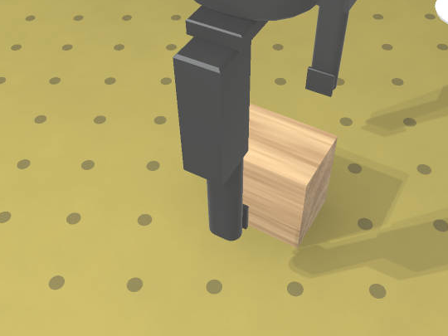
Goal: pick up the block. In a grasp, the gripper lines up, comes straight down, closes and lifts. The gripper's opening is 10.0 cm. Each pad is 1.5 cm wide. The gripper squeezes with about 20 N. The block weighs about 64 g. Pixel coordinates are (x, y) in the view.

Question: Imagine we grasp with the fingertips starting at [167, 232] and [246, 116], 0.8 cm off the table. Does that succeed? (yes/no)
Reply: no
